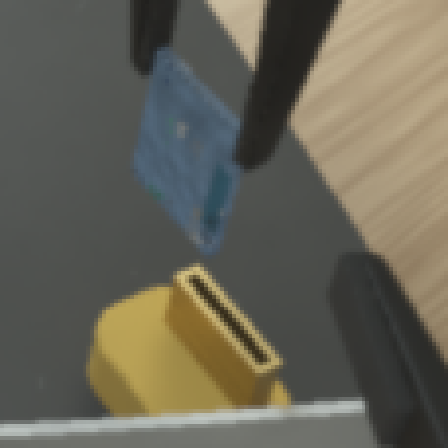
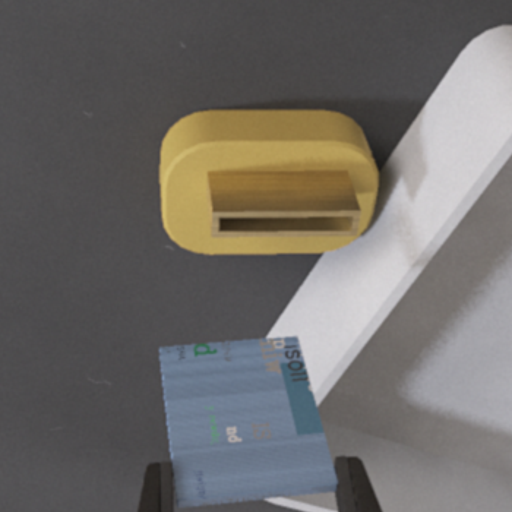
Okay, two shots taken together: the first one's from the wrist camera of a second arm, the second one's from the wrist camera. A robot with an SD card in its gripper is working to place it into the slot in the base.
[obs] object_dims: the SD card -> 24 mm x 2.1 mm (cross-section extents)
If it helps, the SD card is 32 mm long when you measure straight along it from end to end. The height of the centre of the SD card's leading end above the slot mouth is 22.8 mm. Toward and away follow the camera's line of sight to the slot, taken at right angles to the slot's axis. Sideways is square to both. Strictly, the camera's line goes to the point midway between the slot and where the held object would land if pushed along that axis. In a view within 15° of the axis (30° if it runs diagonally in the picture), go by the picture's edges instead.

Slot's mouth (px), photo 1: (227, 318)
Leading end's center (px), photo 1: (173, 212)
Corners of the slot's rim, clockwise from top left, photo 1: (183, 278), (197, 272), (273, 360), (259, 367)
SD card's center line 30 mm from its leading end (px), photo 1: (202, 99)
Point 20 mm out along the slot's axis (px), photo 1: (248, 248)
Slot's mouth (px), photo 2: (285, 224)
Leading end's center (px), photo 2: (229, 345)
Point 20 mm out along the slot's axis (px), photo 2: (301, 292)
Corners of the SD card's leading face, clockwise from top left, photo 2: (159, 346), (297, 334), (296, 343), (159, 355)
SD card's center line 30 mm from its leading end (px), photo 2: (255, 485)
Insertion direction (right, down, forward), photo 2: [-0.08, -0.63, 0.77]
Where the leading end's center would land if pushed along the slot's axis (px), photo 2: (218, 263)
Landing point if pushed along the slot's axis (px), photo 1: (153, 293)
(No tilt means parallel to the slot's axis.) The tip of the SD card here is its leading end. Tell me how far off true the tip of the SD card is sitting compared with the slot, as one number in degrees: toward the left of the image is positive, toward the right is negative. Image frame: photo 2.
3°
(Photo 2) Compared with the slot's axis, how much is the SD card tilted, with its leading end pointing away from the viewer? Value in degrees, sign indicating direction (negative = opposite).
-2
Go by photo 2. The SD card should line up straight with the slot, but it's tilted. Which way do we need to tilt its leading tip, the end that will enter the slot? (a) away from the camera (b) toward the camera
a
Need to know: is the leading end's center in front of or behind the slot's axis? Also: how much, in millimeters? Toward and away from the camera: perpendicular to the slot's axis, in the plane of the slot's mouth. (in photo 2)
Behind, 7 mm
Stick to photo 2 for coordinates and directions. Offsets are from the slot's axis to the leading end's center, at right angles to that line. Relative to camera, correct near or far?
Near
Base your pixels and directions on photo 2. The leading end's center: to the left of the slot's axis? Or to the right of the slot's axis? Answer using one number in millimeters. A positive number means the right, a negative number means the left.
-14
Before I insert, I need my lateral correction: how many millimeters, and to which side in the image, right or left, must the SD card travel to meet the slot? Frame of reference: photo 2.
14 mm, right
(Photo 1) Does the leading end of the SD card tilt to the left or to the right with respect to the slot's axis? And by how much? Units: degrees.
Left, 1°
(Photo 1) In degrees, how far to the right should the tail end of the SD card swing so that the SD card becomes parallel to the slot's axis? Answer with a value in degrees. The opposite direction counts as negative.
-1
